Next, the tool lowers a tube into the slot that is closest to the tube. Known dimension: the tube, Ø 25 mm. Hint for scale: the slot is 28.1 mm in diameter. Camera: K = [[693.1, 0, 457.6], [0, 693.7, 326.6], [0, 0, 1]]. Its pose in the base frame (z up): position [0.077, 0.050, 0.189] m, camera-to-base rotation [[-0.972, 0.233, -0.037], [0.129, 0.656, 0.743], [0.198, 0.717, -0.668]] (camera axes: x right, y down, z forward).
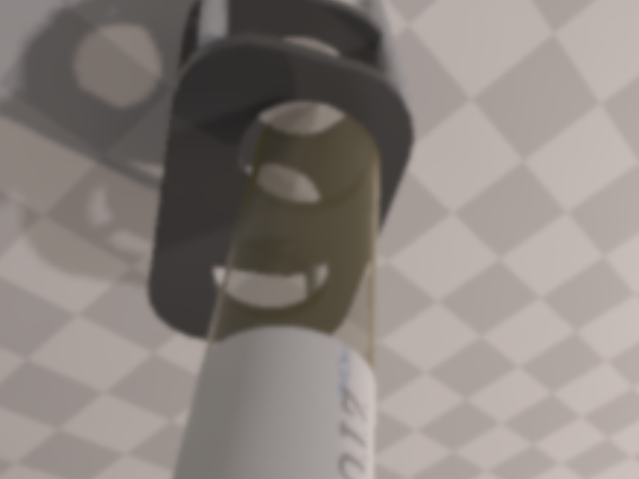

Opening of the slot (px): [305, 161]
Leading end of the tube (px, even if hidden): [318, 158]
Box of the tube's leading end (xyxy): [263, 109, 373, 203]
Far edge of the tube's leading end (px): [323, 203]
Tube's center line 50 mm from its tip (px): [296, 331]
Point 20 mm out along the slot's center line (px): [310, 217]
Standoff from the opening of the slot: 7.2 mm
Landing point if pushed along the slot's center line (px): [316, 140]
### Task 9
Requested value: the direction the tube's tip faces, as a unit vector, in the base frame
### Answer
[-0.13, 0.04, -0.99]
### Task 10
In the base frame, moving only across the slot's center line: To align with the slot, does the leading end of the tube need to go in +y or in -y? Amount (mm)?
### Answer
+y, 4.5 mm
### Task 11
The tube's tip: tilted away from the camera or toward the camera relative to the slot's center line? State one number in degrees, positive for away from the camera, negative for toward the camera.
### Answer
1
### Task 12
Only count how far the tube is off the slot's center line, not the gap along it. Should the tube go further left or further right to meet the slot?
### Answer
left
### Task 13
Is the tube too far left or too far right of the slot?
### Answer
right
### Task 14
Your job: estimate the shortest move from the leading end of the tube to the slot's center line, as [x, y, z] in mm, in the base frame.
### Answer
[3.7, 4.5, 0.0]
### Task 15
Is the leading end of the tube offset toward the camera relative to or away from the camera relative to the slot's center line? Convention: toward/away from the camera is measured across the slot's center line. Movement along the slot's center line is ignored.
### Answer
Toward
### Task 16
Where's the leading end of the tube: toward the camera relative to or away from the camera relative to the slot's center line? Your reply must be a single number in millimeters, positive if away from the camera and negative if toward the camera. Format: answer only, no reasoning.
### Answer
-5.1
